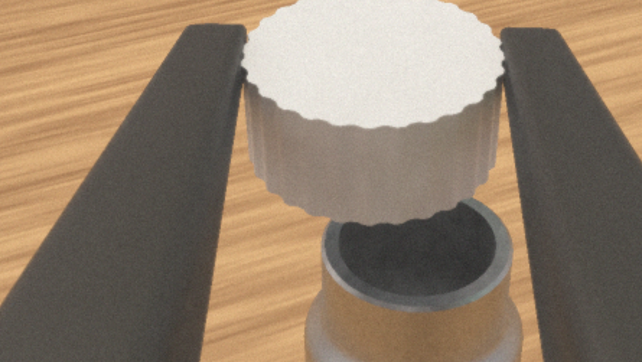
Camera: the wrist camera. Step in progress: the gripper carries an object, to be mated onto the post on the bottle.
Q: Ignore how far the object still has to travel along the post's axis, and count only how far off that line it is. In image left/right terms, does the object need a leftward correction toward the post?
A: No
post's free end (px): [417, 241]
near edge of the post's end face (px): [417, 306]
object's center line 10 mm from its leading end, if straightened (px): [374, 65]
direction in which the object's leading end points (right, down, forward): [-0.04, 0.78, 0.62]
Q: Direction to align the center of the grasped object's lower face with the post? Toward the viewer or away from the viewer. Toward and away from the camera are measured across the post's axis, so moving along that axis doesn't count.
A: toward
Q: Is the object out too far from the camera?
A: Yes
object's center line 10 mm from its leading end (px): [374, 65]
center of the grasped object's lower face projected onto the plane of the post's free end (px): [373, 203]
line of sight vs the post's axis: 48.8°
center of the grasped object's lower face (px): [373, 145]
